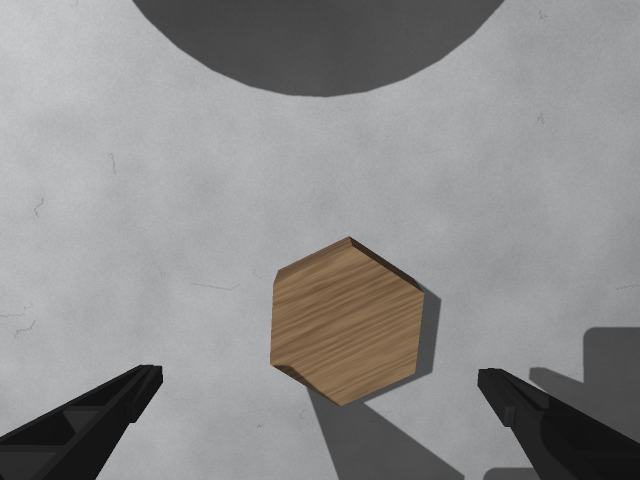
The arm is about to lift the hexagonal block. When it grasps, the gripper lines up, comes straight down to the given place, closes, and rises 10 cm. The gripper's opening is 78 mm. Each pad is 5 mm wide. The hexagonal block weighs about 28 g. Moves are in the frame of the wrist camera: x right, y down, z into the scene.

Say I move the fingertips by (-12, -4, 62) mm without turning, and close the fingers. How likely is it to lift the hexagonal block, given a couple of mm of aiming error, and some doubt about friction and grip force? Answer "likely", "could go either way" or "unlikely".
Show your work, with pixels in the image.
Open fingertips: (190, 315) and (390, 317)
Their height above the table: 7 mm
Way in: a finger hits the hexagonal block at (400, 324).
Answer: unlikely

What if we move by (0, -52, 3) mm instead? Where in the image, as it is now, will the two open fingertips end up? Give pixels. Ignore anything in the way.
(167, 166) and (473, 169)

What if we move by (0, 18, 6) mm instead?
(171, 434) and (469, 437)

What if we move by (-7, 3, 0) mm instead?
(134, 385) and (448, 388)

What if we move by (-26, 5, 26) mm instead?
(108, 365) and (361, 368)

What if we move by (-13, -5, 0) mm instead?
(112, 353) and (425, 356)

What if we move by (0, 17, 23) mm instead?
(190, 406) and (450, 409)
